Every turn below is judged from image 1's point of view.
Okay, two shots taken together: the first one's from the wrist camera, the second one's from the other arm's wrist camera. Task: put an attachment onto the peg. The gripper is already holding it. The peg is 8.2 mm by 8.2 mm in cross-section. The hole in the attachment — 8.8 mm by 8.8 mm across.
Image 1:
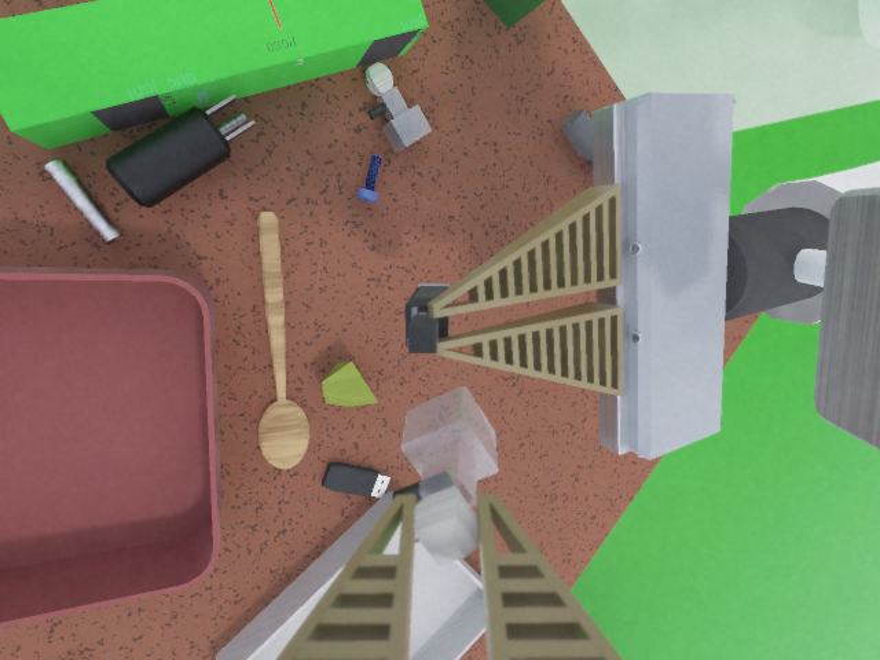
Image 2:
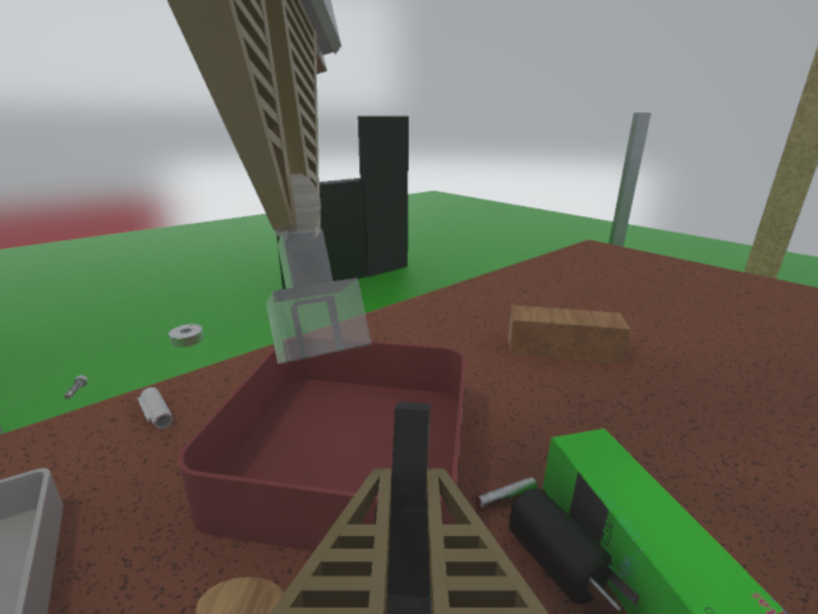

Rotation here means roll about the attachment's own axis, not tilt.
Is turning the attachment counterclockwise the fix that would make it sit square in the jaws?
No
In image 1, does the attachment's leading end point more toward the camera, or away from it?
Away
